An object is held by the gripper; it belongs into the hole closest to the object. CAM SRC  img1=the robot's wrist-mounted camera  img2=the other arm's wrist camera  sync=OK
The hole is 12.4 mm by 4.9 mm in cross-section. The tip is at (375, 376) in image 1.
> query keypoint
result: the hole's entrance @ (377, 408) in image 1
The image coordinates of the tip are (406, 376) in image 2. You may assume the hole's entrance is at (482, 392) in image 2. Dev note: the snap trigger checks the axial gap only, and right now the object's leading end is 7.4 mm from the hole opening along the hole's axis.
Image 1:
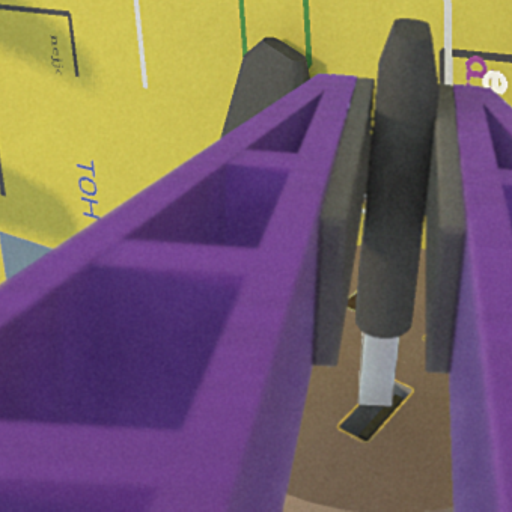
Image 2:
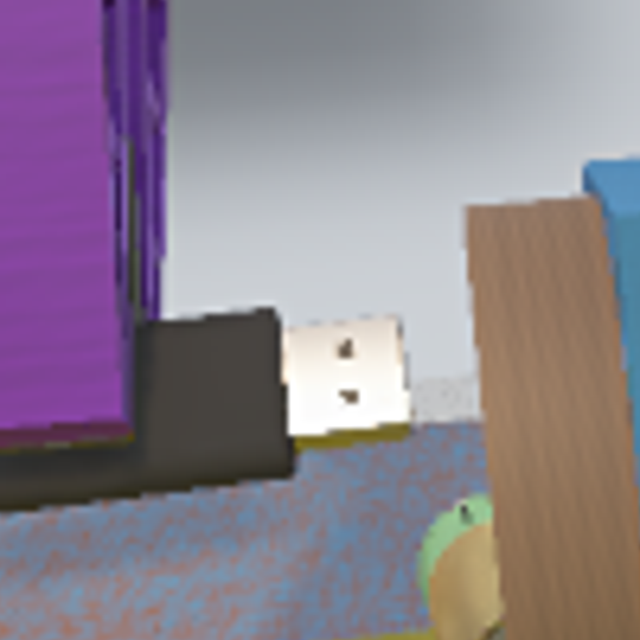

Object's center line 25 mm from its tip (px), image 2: (157, 407)
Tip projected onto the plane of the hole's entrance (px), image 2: (479, 369)

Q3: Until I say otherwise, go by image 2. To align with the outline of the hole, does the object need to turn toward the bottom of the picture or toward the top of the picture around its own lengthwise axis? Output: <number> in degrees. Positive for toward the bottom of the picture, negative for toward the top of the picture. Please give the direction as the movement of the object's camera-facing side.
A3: +33

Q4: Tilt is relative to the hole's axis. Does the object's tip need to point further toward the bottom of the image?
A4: Yes

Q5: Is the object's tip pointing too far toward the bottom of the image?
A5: No

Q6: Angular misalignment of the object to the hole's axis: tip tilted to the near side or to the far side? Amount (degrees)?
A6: 0°

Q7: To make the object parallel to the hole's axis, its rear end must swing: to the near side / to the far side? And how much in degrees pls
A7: 0°
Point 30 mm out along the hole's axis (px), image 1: (393, 222)
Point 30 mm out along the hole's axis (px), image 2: (182, 421)
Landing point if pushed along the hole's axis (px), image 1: (371, 419)

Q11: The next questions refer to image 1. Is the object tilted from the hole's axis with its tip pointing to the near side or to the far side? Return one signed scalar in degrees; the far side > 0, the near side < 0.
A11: -1
